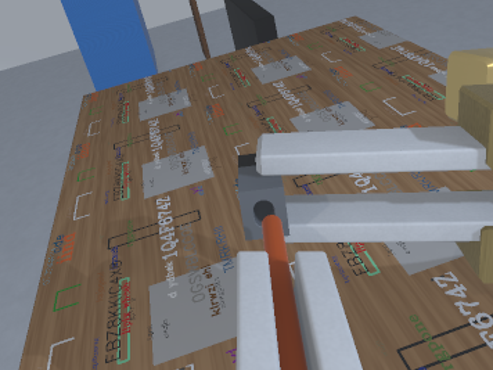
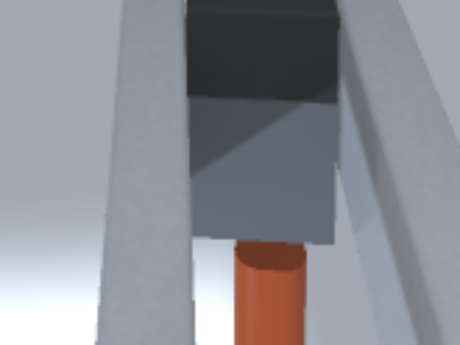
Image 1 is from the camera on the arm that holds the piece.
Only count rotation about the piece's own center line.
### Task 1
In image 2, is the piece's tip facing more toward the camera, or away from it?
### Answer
Toward
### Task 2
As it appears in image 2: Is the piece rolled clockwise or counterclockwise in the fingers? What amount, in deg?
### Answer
Clockwise, 8°
